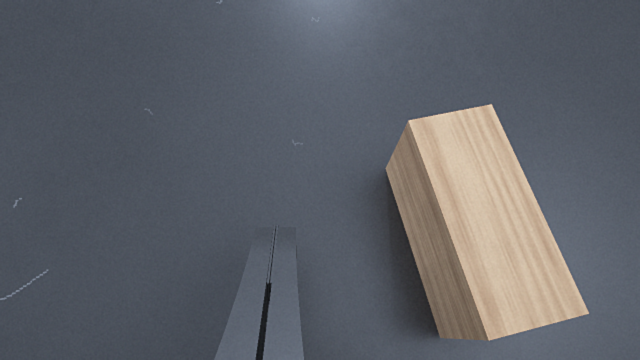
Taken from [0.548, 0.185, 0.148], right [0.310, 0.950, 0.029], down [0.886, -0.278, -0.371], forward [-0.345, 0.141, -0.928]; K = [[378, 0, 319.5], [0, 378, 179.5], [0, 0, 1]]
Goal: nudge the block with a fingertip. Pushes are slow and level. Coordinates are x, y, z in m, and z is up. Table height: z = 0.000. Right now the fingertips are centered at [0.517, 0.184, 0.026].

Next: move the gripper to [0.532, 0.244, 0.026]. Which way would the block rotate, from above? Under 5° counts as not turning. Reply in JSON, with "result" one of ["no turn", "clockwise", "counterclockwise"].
{"result": "no turn"}

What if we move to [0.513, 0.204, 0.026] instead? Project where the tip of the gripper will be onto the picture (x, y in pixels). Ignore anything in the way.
[329, 207]

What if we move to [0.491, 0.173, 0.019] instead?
[228, 181]

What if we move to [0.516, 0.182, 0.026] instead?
[268, 233]

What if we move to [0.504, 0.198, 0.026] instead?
[303, 186]

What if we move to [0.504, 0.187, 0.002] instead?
[277, 216]

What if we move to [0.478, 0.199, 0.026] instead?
[285, 123]
